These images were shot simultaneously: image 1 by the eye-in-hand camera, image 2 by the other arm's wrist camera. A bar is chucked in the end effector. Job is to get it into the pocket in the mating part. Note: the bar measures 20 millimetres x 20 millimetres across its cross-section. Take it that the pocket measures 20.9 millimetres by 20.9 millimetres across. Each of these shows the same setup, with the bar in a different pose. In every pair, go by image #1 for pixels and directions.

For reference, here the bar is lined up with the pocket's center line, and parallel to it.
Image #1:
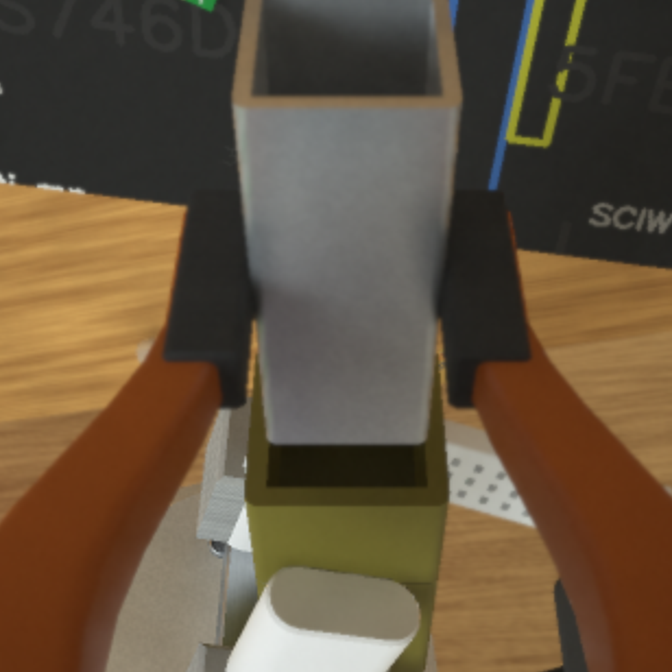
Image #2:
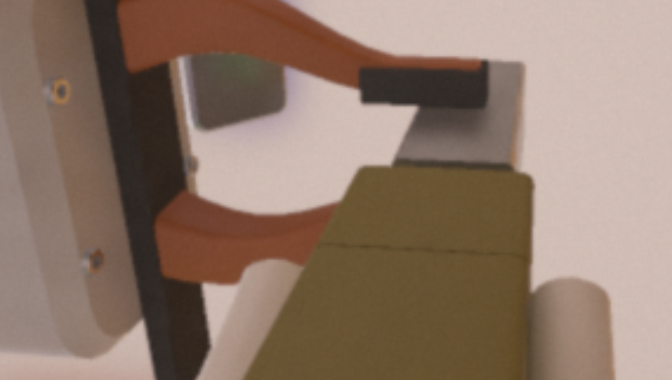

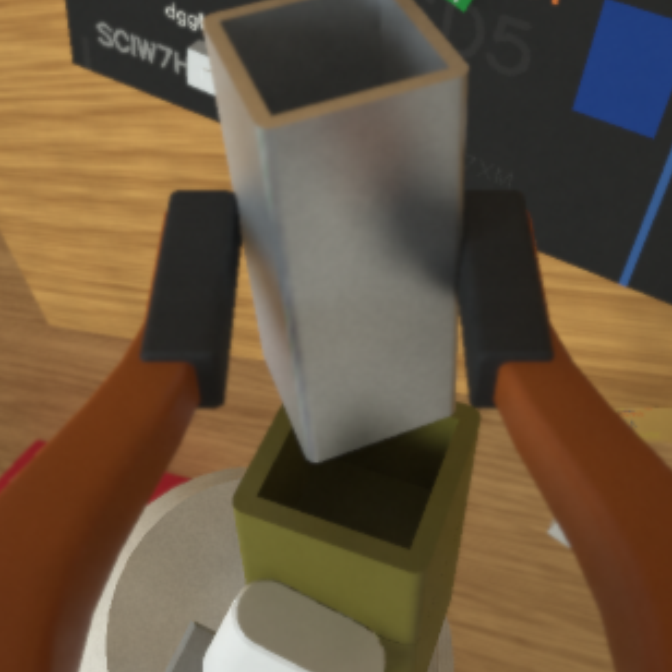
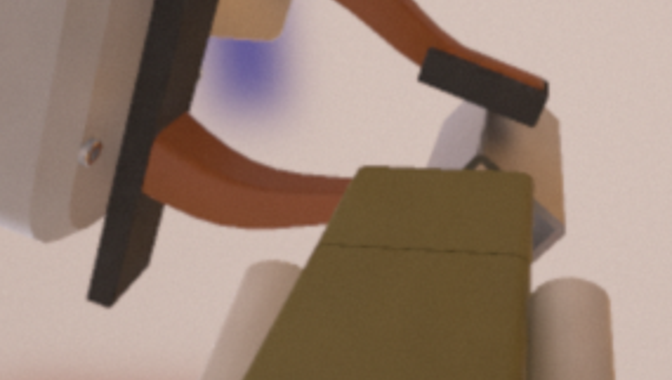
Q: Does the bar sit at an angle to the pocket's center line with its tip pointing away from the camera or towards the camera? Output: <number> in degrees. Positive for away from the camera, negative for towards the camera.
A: -0.5
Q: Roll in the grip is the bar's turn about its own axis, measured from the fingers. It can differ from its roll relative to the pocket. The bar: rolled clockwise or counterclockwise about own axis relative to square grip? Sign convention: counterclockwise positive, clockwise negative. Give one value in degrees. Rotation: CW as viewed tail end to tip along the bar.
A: 20.8
